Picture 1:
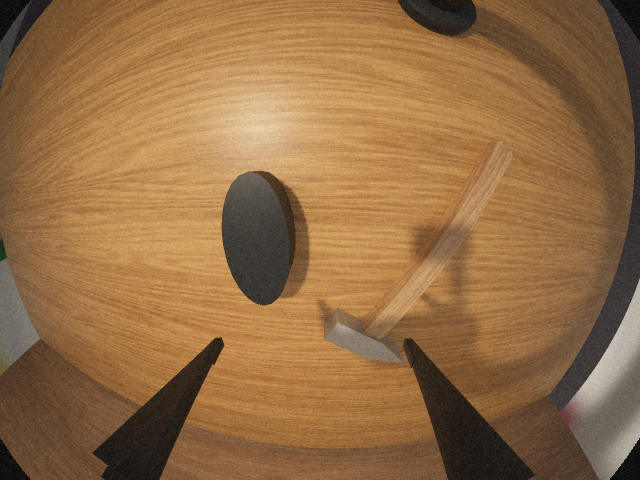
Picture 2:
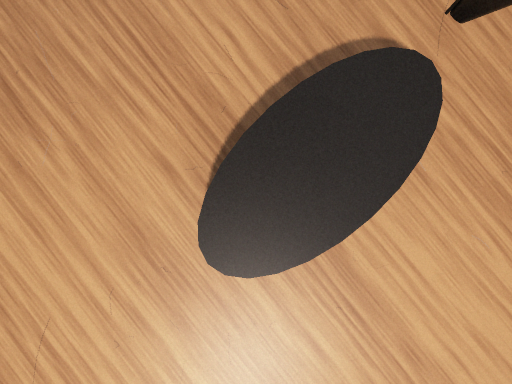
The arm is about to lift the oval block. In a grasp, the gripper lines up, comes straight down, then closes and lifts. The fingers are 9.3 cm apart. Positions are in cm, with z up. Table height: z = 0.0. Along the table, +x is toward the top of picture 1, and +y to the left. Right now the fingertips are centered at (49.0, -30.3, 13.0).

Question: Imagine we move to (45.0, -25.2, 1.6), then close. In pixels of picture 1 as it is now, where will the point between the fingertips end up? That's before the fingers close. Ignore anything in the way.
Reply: (268, 294)

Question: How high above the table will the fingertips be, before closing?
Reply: 1.6 cm

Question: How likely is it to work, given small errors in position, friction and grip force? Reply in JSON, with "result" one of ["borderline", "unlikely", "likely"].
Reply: {"result": "unlikely"}

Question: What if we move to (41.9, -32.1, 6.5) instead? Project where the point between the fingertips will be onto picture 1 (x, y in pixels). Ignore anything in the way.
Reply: (337, 353)

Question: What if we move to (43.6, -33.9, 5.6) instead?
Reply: (357, 332)

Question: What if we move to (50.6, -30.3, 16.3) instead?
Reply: (303, 377)

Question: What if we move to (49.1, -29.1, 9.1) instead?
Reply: (294, 302)
